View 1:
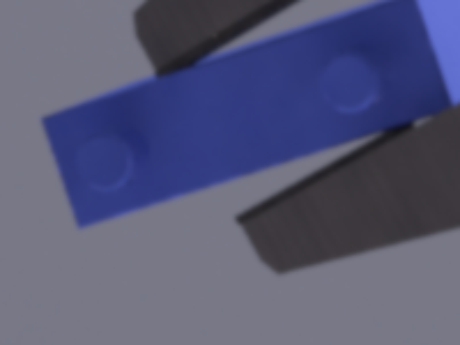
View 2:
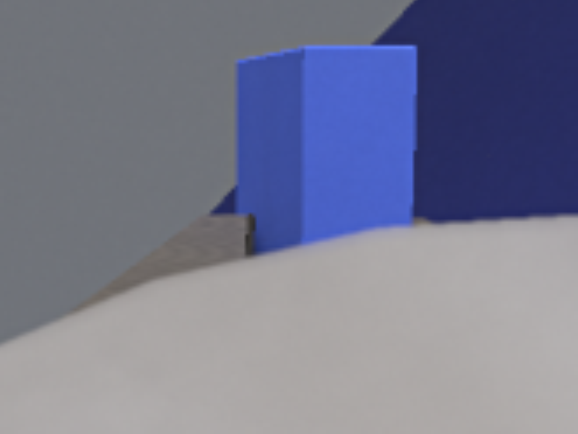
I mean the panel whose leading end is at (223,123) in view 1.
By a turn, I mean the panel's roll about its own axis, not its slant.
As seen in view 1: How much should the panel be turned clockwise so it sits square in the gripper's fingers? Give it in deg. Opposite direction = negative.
-11
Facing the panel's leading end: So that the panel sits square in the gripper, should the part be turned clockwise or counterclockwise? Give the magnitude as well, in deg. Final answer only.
11° counterclockwise
